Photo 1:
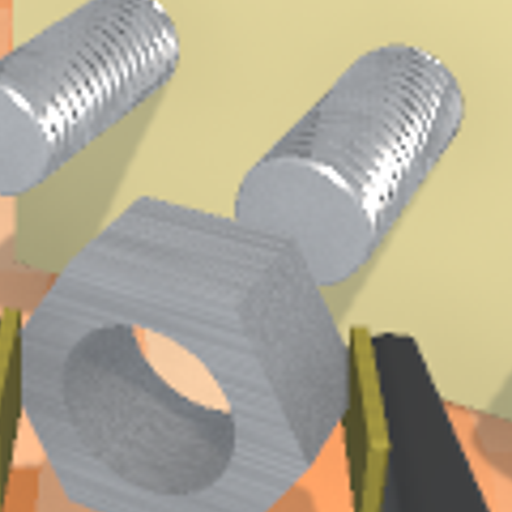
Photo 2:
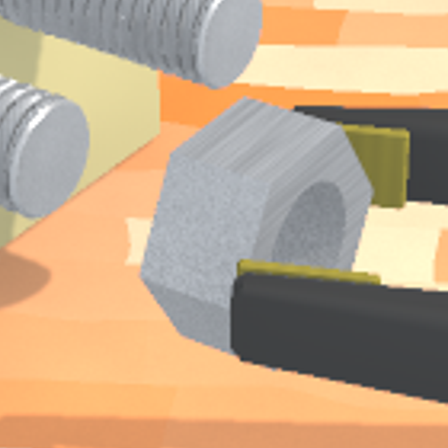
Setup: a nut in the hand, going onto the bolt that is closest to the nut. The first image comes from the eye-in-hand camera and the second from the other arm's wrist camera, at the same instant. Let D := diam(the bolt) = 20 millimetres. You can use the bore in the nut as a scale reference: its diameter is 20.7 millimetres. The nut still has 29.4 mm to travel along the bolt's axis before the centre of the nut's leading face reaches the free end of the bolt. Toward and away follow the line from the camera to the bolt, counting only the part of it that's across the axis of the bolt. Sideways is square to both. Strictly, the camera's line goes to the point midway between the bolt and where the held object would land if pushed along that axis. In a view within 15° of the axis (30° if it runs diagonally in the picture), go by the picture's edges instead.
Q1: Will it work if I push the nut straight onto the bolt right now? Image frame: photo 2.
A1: Yes. It's lined up and straight, so slide it straight on.
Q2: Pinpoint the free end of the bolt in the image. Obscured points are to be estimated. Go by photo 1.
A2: (299, 224)
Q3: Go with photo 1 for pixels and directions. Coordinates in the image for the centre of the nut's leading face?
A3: (210, 334)
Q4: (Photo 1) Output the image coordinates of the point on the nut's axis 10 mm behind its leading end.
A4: (173, 377)
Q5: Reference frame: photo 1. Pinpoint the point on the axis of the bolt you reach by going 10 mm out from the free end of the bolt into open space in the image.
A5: (271, 258)
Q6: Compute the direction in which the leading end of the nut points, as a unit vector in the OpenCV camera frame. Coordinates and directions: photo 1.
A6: [0.51, -0.34, 0.79]
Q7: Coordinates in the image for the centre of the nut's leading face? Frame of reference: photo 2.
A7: (210, 216)
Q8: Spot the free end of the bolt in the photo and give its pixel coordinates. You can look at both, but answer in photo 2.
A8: (53, 160)
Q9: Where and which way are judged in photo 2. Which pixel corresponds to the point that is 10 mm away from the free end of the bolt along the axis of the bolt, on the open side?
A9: (105, 178)
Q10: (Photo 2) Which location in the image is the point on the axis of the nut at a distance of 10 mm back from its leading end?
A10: (267, 235)
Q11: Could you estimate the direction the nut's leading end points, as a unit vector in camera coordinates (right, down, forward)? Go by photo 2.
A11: [-0.82, -0.27, 0.50]
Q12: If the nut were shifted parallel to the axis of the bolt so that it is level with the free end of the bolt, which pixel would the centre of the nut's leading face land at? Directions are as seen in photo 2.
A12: (54, 159)
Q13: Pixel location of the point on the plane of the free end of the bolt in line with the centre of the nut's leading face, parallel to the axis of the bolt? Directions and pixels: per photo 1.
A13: (300, 225)
